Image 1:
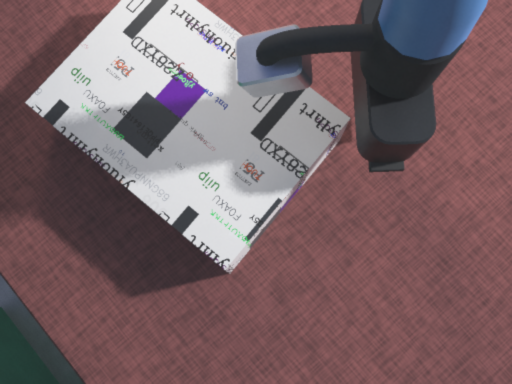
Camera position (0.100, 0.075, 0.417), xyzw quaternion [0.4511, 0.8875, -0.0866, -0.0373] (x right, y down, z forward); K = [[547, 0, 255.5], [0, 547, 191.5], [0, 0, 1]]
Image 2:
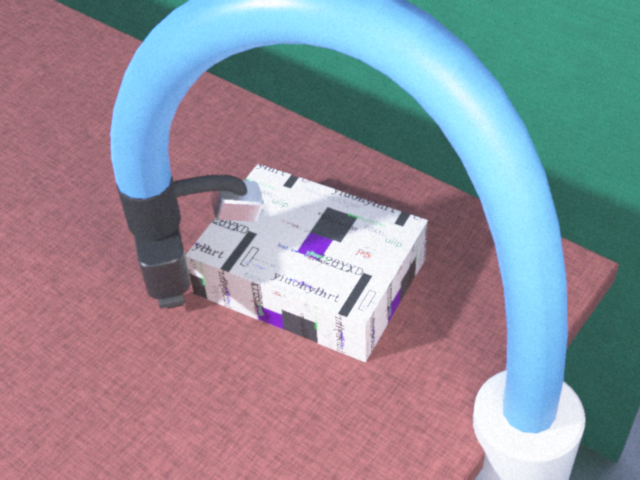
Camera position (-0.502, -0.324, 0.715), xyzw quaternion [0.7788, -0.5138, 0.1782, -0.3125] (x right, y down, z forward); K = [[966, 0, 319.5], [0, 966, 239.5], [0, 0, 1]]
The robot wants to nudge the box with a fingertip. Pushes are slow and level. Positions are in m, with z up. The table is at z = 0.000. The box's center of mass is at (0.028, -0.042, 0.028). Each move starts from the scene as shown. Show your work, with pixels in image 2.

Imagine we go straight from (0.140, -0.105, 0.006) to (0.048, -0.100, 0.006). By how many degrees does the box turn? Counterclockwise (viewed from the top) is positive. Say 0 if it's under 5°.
Center of mass: (308, 257)
Path: (413, 211) to (374, 274)
Looking along the push, its line passes 0.057 m left of the center of mass.
Pushing on the left turns it clockwise.
Answer: -25

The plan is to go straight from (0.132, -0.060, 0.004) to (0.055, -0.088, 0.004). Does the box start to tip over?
Center of mass: (308, 257)
Path: (368, 206) to (365, 267)
The push is 0.004 m up, and the edge of the base is 0.078 m past the center of mass.
Tipping takes table friction over about 19.5, and most tables have less.
Answer: No
